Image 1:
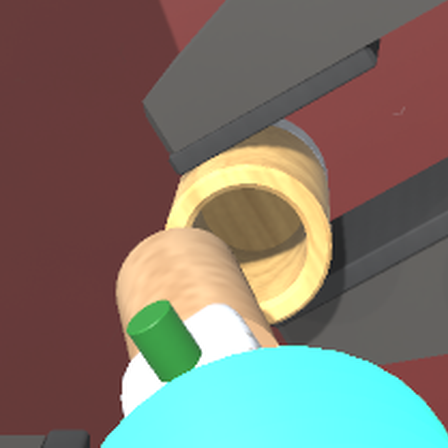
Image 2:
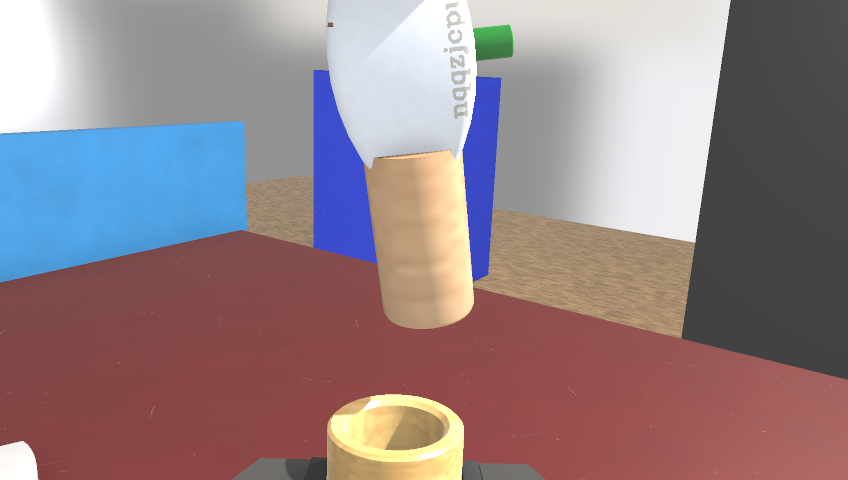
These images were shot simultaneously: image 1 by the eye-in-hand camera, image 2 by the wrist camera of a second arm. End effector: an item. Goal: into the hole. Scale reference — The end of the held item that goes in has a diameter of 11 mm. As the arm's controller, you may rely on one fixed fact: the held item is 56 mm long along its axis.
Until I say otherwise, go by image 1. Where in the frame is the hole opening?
(247, 248)
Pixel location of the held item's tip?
(179, 285)
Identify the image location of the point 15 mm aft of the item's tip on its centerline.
(204, 356)
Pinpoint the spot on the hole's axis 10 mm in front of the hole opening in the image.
(243, 282)
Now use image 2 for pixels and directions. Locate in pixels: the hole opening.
(396, 422)
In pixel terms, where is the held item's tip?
(429, 307)
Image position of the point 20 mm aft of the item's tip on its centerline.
(411, 146)
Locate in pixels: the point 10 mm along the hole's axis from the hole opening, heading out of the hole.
(398, 343)
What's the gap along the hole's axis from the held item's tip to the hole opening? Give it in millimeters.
13.1 mm
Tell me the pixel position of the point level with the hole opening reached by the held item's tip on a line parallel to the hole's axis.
(424, 407)
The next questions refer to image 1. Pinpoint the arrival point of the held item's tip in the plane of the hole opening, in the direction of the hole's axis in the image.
(190, 239)
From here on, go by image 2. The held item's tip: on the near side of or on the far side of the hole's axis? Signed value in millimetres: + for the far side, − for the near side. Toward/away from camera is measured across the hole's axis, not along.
+4.3
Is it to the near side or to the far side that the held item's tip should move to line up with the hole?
near side
